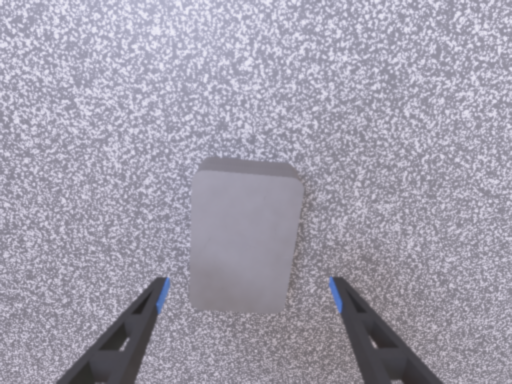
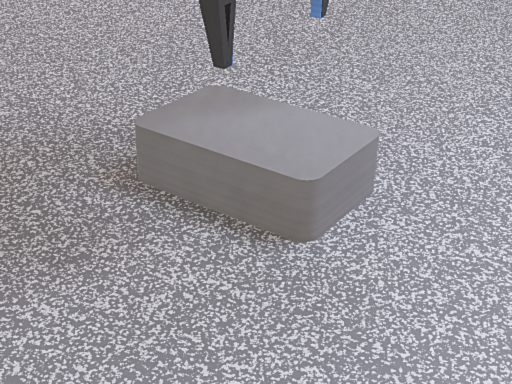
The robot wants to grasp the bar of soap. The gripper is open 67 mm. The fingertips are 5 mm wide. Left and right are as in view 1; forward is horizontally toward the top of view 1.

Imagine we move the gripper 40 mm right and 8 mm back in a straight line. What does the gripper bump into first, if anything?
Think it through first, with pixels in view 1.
Path of the gripper's tip: (250, 281) to (342, 296)
Height above the table: 66 mm to 66 mm
Nothing is in the way.
Answer: Nothing
